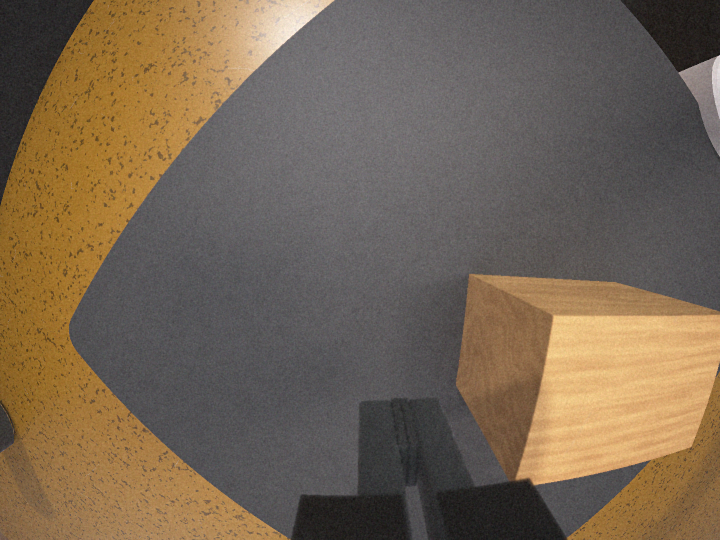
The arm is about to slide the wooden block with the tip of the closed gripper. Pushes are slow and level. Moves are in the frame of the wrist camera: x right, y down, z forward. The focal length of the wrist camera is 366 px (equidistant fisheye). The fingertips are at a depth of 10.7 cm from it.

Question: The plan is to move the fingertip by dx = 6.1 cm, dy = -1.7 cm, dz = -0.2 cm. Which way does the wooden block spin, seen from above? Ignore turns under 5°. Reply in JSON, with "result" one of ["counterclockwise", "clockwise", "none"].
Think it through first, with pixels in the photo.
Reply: The push goes from (398, 416) to (578, 356).
In the photo, it goes mostly right.
The center of mass is at (584, 359). Projected to the push's height, it's at (629, 388).
The push's line passes above the center of mass.
Pushing right, above the center of mass, turns it clockwise.
Answer: {"result": "clockwise"}

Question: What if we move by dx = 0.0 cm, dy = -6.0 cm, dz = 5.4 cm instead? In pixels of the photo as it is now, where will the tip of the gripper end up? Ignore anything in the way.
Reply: (387, 236)

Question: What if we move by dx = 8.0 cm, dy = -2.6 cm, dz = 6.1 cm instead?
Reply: (541, 309)
